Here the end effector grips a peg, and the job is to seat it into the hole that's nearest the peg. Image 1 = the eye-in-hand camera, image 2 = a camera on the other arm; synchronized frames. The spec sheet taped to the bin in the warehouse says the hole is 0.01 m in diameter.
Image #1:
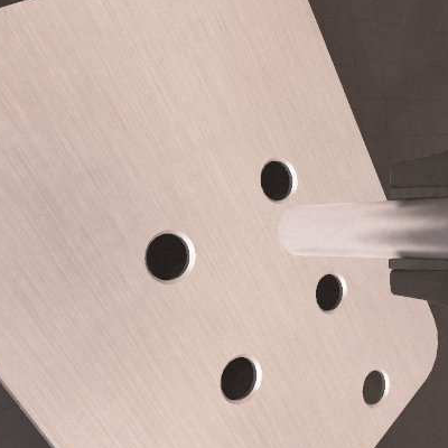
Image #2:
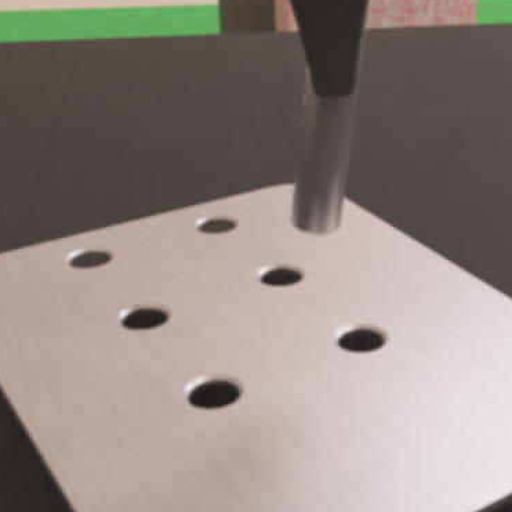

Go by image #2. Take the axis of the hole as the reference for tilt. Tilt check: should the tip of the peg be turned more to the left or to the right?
right
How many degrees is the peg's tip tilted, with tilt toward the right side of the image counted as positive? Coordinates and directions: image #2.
-7°
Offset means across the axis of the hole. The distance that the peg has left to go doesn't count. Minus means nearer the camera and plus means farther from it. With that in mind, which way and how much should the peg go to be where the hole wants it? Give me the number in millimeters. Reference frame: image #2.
+5.6 mm
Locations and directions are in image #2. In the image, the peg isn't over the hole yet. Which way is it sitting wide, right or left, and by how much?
Left, 9.1 mm
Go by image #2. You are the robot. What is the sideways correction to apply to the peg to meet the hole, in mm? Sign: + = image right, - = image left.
+9.1 mm
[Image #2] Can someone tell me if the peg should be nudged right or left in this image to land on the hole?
It should be nudged right.
